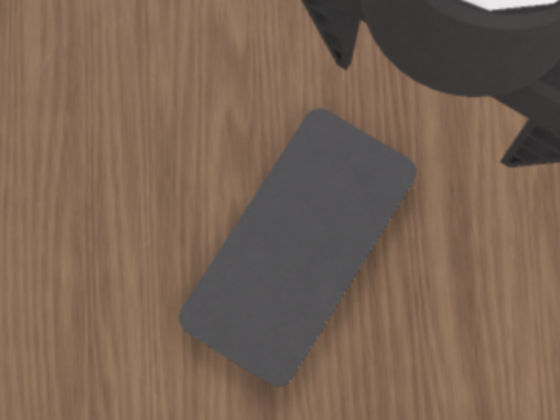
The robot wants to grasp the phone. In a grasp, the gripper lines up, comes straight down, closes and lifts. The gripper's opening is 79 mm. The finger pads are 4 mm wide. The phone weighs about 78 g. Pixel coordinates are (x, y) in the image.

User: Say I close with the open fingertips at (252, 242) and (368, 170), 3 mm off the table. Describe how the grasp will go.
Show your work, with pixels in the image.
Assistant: Way in: a finger hits the phone at (242, 242).
Answer: A finger hits the phone on the way in.
